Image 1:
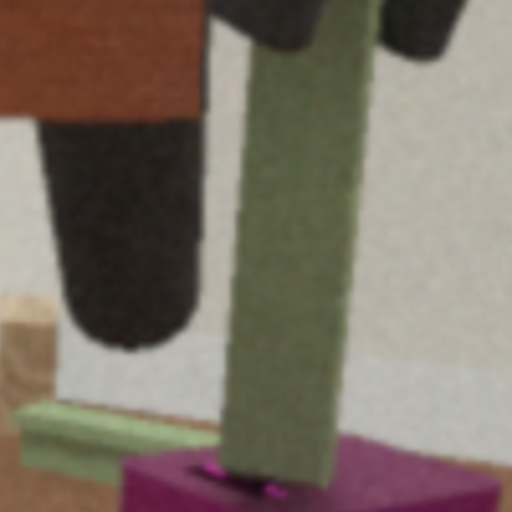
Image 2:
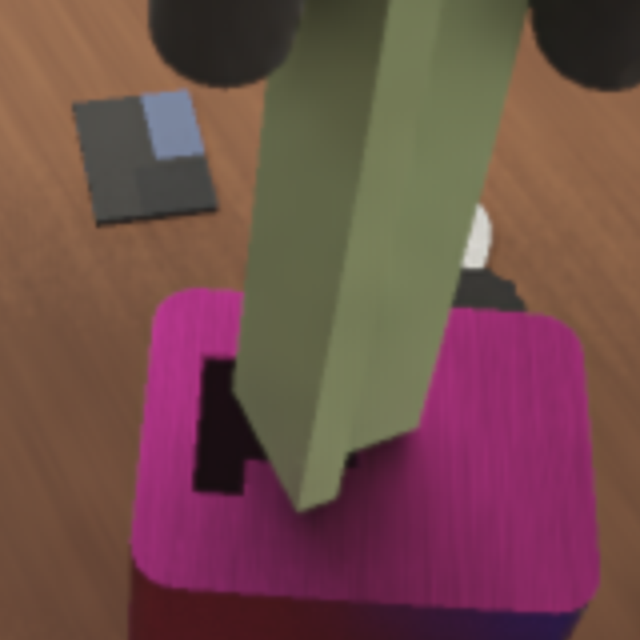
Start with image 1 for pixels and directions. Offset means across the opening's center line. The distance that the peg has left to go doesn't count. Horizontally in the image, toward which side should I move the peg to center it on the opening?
The left.

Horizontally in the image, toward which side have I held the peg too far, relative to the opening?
The right.

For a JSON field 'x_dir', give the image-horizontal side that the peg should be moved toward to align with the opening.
left

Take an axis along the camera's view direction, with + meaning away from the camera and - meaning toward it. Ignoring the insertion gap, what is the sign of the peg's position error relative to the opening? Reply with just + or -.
+
